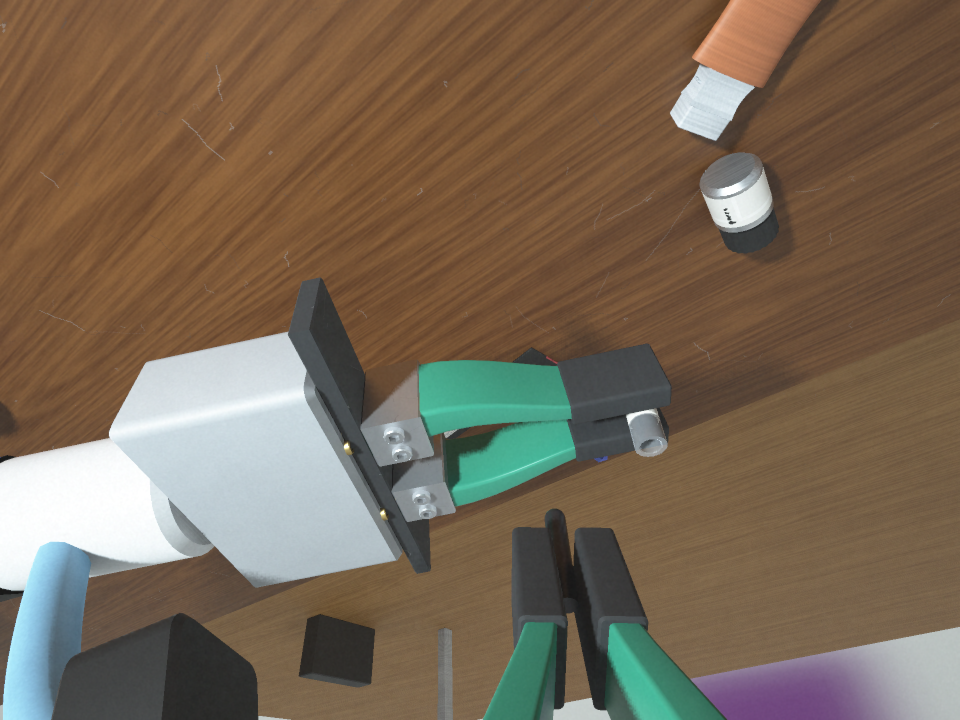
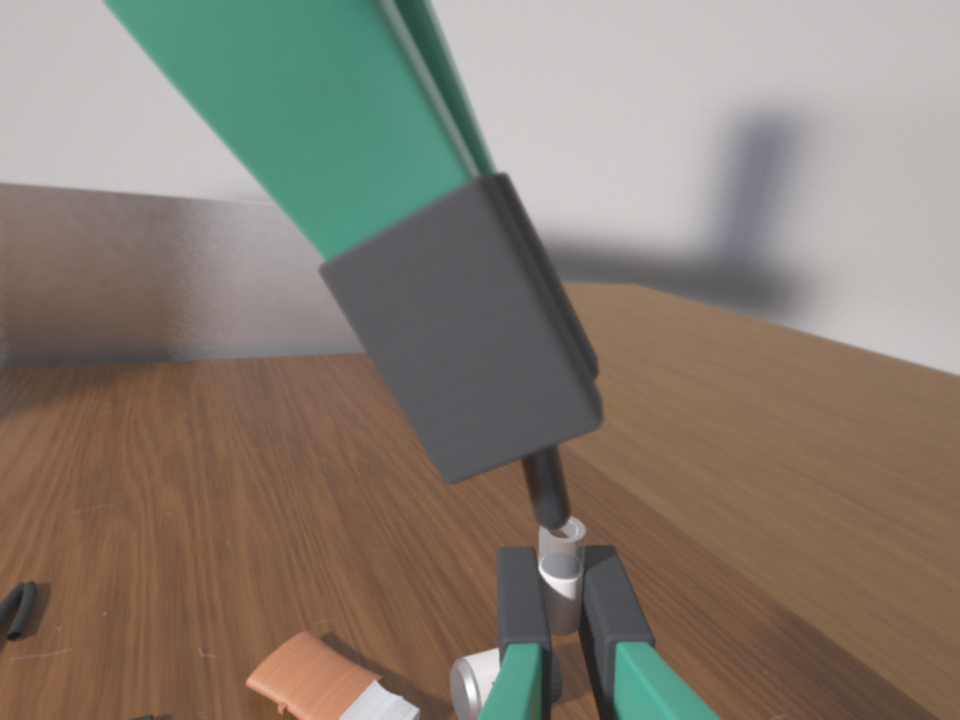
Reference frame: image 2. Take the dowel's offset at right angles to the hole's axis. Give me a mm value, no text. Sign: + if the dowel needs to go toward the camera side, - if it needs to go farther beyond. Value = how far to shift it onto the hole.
-29.9
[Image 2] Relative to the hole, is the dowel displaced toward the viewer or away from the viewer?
Toward the viewer
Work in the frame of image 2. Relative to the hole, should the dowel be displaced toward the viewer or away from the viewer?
Away from the viewer
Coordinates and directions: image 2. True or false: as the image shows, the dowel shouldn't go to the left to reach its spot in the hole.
True
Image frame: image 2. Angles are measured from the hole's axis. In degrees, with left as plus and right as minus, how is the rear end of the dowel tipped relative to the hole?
+12°
